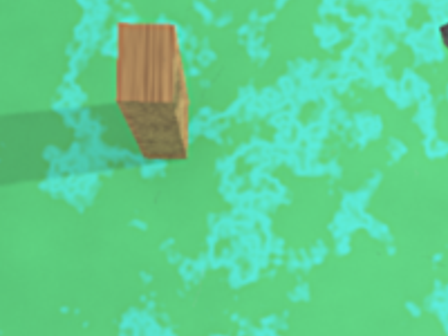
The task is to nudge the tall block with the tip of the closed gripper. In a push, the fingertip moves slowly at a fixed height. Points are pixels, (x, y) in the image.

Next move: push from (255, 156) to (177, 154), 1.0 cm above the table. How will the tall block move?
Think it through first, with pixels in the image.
In the image, it goes mostly left.
The center of mass is at (157, 100). Projected to the push's height, it's at (165, 125).
The push's line passes below the center of mass.
Pushing left, below the center of mass, turns it clockwise.
Answer: It slides, and turns clockwise by about 25° (seen from above).
